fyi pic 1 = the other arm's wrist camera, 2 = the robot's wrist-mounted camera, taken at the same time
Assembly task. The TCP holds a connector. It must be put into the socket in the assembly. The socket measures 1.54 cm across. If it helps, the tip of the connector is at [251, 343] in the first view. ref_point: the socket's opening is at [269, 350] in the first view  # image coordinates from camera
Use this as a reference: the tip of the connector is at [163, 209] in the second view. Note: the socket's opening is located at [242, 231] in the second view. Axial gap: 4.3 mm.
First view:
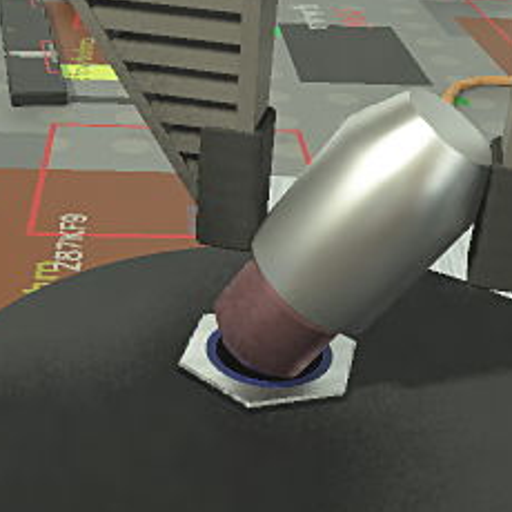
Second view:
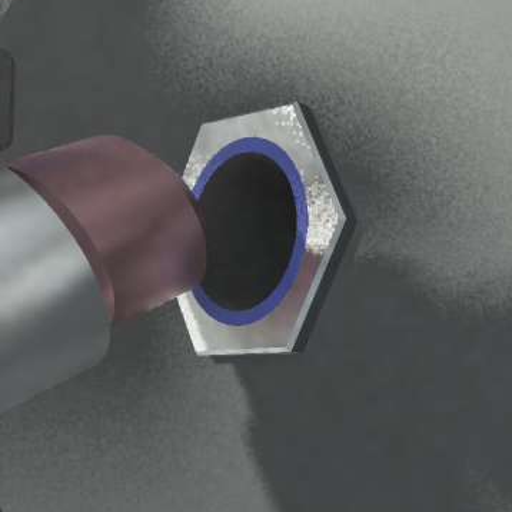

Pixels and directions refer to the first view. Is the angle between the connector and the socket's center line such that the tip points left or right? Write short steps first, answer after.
Tip at [251, 343]
30 mm back along its center line: [393, 188]
If it were straight, that would be at [268, 135]
The difference has a component of 129.7 px right
At about 8.33 px/mm, that's 129.7 / 8.33 = 15.6 mm
Its tail end leans asin(15.6 / 30) = 31° that way, so its tip points left
Answer: left

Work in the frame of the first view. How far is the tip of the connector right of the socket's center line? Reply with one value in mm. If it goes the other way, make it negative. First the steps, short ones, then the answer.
Tip at [251, 343], socket at [269, 350]
Gap along the axis ≈ 4.3 mm
Pushed straight in, it lands at [249, 369]
Its miss has a component of 18.1 px left
Scale that way ≈ 7.09 px/mm
Offset = 18.1 / 7.09 = 2.6 mm
Answer: -2.6

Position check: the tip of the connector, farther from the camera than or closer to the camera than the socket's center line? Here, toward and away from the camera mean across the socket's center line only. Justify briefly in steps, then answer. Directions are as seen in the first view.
The first view: tip at [251, 343], socket at [269, 350]
The second view: tip at [163, 209], socket at [242, 231]
Let g be the gap along the axis, d the offset away from the first view's camera, and s the offset to the right in the first view
s ≈ -2.6 mm
In the first view it looks 0.8 mm out along the axis: 0.84 g + 0.55 d + 0.01 s = 0.8
In the second view it looks 6.8 mm out along the axis: 0.82 g - 0.53 d - 0.22 s = 6.8
Solving: g = 4.3 mm, d = -5.1 mm
Answer: closer

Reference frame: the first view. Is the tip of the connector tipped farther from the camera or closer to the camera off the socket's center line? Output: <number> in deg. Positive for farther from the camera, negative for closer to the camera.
6

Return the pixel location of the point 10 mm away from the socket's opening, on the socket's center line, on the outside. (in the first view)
[274, 290]

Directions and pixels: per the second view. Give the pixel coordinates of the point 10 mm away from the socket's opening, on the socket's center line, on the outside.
[136, 207]

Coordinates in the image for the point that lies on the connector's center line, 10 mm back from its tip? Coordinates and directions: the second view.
[63, 247]

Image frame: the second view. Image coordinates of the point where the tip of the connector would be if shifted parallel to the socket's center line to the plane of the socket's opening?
[206, 219]

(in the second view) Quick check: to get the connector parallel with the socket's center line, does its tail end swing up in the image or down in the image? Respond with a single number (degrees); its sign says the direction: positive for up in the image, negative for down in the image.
31
